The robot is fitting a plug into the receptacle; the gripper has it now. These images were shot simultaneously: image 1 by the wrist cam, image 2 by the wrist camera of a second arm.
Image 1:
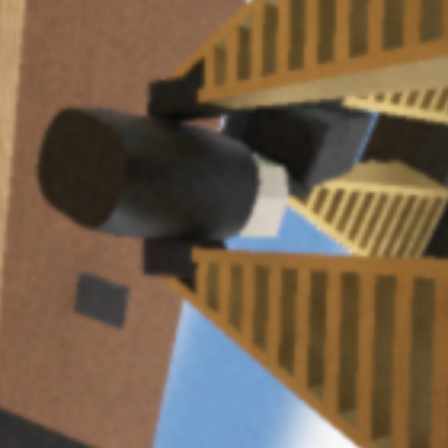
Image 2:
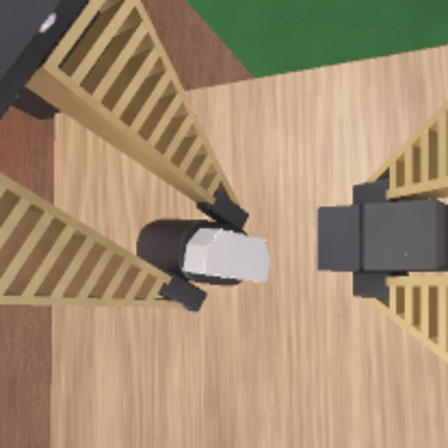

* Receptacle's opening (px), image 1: (269, 137)
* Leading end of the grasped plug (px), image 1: (246, 186)
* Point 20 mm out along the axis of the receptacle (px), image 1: (230, 146)
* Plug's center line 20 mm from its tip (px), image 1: (176, 178)
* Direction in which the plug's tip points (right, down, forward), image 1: [0.72, 0.04, 0.69]
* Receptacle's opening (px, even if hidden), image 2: (338, 242)
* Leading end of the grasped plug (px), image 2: (240, 256)
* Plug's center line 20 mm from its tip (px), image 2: (204, 252)
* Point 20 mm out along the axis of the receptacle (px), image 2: (279, 244)
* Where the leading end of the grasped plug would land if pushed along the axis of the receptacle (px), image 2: (322, 254)
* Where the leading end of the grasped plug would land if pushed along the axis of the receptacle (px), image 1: (298, 168)
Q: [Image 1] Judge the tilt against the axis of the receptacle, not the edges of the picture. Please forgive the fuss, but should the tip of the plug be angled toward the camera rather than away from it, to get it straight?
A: No
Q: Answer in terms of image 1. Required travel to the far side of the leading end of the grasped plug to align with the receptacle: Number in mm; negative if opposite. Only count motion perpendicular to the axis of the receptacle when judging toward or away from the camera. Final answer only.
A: 4.9
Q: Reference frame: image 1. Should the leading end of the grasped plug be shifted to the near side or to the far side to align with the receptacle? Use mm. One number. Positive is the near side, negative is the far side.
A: -4.9
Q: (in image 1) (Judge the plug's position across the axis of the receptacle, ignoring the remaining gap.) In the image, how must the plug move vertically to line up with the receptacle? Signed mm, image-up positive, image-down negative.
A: +8.9 mm
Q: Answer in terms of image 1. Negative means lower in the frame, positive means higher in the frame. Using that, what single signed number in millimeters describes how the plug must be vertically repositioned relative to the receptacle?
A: +8.9 mm
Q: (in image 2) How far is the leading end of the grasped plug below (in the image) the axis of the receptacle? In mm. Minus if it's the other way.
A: 3.2
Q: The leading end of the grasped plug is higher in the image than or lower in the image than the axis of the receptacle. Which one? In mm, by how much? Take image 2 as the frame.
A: Lower, 3.2 mm
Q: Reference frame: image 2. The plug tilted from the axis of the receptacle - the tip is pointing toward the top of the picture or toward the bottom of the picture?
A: Down
